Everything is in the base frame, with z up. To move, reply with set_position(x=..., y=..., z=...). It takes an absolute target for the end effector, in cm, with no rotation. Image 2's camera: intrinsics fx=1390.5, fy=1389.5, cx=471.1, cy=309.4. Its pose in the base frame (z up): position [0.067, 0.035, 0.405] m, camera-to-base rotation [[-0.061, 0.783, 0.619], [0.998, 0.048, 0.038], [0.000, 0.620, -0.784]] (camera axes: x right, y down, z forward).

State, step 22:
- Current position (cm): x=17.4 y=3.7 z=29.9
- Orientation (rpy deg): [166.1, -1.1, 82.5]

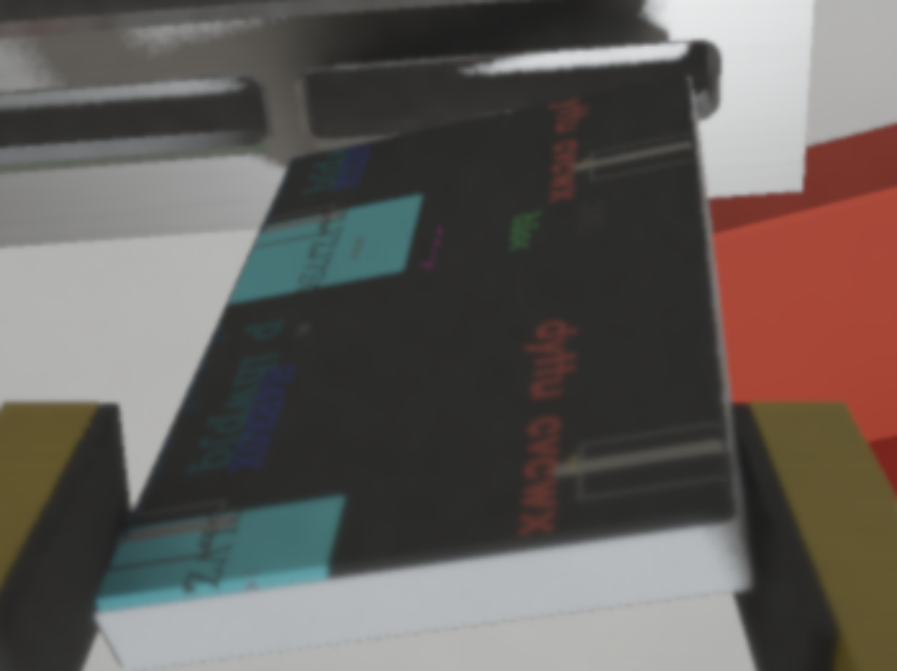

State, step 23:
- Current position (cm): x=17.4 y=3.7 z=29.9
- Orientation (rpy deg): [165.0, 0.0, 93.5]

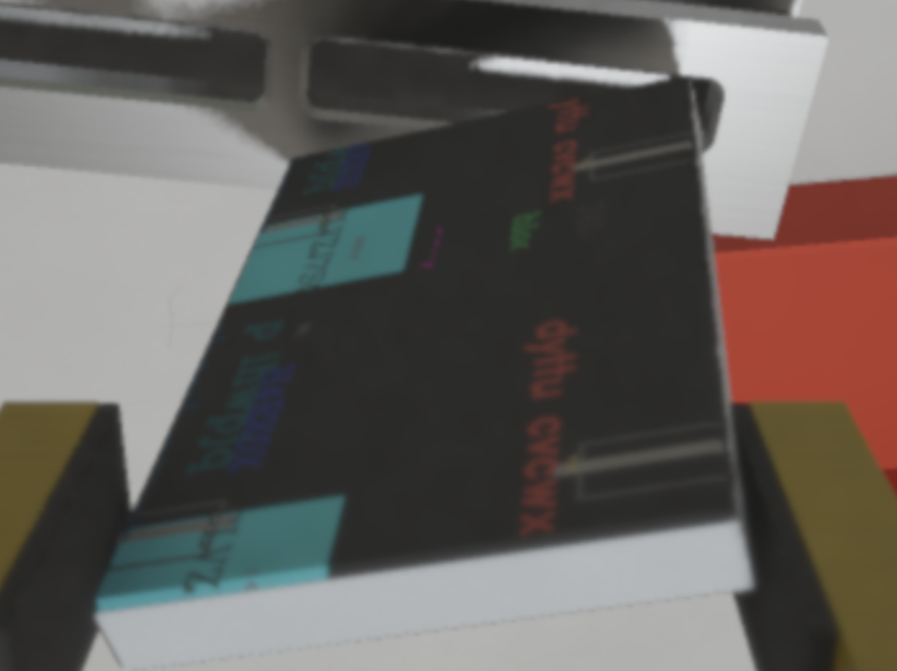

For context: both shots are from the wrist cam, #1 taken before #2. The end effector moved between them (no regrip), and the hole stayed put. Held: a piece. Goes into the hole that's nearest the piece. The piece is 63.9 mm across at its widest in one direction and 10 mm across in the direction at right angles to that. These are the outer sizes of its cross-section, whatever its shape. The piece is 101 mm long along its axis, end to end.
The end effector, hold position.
set_position(x=17.4, y=3.7, z=29.9)
